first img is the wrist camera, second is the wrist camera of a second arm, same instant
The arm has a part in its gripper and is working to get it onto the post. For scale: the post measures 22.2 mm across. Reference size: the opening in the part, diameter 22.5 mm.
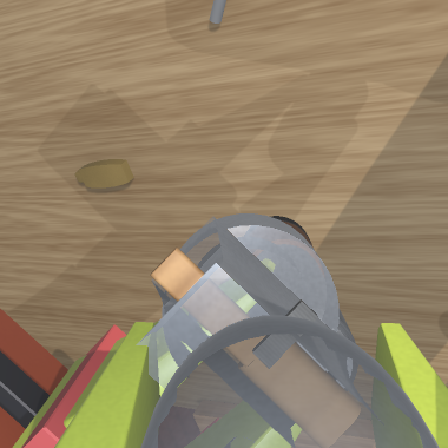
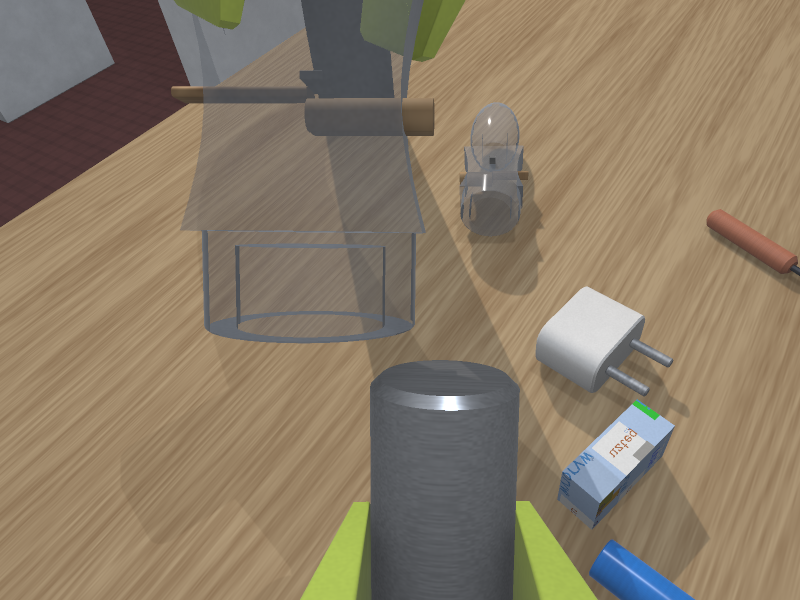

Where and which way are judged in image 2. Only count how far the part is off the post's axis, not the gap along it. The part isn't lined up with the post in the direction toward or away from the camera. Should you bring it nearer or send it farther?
Nearer
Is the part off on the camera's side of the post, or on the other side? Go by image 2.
the other side
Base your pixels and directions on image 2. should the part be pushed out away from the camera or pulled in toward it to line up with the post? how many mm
pulled in toward the camera, 5.2 mm
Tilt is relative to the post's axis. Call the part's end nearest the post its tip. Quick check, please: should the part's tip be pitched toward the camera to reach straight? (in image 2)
No
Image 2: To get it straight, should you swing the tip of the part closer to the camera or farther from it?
farther
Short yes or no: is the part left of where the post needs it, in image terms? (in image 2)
Yes
